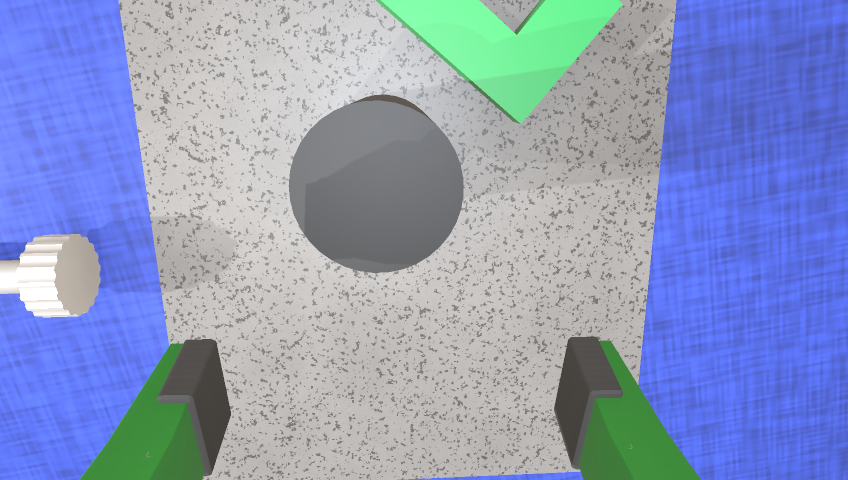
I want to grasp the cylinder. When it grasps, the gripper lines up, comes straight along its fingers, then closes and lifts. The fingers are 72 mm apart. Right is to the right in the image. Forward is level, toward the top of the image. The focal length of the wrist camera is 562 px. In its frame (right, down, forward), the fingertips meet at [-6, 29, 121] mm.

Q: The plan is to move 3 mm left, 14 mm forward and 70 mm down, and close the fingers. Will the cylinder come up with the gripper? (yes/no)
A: yes

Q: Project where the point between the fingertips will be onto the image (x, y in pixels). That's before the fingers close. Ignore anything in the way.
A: [385, 230]

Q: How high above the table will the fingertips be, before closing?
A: 97 mm

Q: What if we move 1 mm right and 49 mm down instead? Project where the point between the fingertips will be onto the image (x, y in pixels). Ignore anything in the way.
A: [398, 293]

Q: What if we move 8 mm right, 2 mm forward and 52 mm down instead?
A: [421, 283]

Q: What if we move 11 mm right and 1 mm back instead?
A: [444, 379]

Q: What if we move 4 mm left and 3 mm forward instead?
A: [377, 365]
